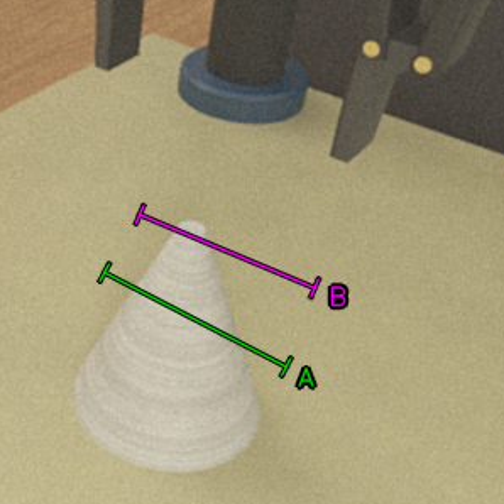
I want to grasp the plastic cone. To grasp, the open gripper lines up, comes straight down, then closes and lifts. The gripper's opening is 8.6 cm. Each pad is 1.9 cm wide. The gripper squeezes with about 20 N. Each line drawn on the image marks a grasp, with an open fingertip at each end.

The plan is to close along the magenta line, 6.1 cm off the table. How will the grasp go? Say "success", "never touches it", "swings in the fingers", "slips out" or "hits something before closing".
never touches it
